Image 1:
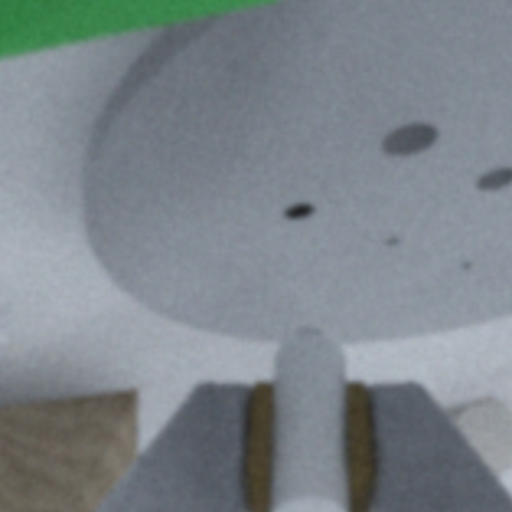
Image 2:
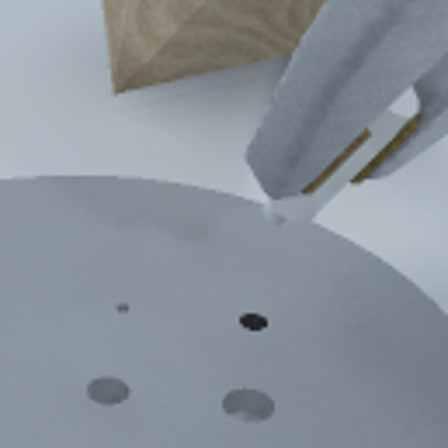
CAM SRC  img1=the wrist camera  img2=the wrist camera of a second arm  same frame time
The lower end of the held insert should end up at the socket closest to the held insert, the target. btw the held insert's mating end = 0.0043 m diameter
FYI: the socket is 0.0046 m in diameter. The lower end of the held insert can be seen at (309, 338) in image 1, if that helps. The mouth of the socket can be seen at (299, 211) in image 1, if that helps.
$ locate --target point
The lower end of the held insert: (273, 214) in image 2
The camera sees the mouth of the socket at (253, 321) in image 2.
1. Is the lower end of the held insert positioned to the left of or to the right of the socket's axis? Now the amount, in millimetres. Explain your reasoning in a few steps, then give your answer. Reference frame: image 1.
Tip at (309, 338), socket at (299, 211)
Gap along the axis ≈ 19.0 mm
Pushed straight in, it lands at (285, 215)
Its miss has a component of 14.2 px left
Scale that way ≈ 7.05 px/mm
Offset = 14.2 / 7.05 = 2.0 mm
Answer: Left, 2.0 mm

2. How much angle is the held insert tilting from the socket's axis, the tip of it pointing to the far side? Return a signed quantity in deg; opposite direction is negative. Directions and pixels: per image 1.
31

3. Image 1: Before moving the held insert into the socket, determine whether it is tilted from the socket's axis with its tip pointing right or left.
Right
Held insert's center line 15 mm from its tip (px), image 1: (309, 415)
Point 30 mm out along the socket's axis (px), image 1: (340, 413)
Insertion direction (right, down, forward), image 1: [-0.18, -0.81, 0.55]
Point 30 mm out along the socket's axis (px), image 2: (273, 157)
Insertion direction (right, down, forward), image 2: [-0.10, 0.93, 0.36]
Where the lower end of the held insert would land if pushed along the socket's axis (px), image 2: (260, 316)
